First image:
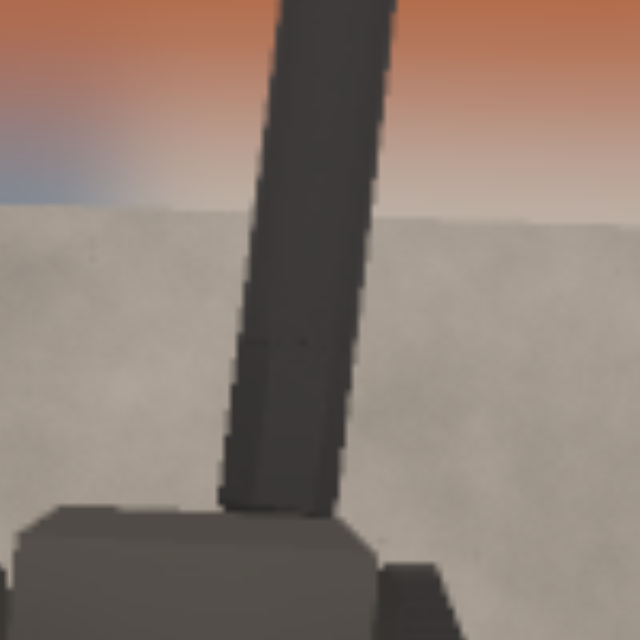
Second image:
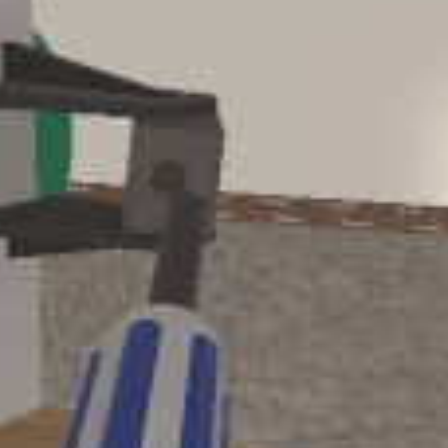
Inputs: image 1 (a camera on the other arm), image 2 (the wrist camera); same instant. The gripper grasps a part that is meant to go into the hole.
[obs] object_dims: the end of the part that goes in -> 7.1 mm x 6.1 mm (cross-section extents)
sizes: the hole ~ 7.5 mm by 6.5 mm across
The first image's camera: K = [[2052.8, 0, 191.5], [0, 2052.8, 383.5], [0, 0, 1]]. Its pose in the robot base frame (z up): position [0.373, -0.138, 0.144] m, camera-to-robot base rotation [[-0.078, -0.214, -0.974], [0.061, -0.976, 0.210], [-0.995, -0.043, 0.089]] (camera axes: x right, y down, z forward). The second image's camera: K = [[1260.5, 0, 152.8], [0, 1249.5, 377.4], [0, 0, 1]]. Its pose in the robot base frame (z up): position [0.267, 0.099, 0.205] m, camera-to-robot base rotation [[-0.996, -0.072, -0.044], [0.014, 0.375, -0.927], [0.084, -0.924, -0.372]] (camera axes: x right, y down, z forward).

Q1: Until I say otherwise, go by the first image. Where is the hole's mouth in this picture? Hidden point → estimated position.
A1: [184, 523]

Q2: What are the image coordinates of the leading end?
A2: [275, 518]

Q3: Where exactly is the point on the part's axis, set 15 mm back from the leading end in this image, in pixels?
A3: [305, 269]

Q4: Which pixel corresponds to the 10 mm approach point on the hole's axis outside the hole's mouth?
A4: [196, 353]

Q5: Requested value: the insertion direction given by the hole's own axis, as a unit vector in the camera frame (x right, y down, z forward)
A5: [-0.07, 0.98, -0.21]

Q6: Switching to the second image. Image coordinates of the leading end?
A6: [187, 208]

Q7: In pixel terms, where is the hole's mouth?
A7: [168, 178]

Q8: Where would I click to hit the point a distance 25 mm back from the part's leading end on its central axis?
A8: [179, 256]

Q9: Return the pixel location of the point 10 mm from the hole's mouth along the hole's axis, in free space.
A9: [170, 191]

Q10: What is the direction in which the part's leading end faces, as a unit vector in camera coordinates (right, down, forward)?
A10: [0.08, -0.43, 0.90]

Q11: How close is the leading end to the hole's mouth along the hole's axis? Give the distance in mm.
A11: 1.2 mm

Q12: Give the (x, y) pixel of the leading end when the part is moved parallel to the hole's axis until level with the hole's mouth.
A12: [187, 207]

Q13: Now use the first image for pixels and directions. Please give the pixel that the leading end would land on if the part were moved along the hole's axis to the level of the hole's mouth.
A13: [274, 537]

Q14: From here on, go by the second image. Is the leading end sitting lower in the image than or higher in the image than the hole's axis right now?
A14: Lower

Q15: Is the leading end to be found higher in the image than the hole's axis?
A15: No

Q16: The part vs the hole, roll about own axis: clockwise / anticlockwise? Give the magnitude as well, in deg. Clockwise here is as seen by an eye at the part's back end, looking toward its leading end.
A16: 11° anticlockwise

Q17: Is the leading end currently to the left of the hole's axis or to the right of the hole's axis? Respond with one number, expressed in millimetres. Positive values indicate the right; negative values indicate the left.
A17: 3.3

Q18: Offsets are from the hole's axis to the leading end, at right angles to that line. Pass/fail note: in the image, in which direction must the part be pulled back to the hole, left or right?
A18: Left

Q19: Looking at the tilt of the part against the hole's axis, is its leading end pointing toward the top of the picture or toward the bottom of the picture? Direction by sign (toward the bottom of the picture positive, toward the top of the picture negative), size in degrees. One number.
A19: -3

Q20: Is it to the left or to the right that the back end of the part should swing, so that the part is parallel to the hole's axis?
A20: Right

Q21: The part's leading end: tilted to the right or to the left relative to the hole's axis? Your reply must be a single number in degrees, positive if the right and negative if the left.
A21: 5
